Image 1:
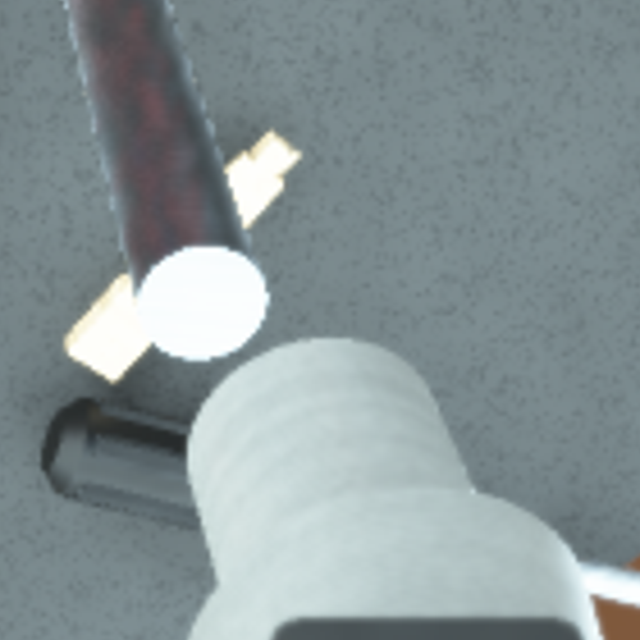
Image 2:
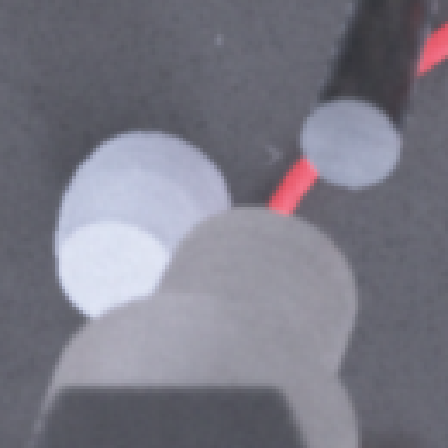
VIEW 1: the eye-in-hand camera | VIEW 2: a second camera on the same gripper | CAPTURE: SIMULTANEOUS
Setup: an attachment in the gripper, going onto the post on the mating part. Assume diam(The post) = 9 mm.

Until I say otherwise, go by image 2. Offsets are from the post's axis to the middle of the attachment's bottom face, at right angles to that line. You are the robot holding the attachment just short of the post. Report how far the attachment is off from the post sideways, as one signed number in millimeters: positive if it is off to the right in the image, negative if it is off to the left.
-3.1 mm
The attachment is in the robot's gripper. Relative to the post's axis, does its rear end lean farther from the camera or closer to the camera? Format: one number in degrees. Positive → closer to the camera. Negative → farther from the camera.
2
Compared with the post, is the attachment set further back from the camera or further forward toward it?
Further back
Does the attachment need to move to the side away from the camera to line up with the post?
No
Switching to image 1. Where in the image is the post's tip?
(202, 303)
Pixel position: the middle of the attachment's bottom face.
(313, 442)
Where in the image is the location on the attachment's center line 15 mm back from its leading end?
(369, 598)
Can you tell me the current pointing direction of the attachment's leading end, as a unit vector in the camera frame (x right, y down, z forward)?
[-0.25, -0.58, 0.77]
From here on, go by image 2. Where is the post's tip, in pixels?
(350, 144)
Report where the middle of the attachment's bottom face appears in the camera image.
(262, 290)
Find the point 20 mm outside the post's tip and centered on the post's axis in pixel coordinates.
(313, 259)
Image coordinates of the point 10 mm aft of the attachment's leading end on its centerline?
(233, 356)
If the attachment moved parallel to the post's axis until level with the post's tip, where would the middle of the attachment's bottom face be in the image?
(308, 161)
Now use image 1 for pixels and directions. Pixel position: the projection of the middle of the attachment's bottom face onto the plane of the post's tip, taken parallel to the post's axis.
(255, 267)
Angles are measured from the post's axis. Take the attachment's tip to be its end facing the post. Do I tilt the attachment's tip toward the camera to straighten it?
No.
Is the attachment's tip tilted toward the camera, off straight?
Yes.
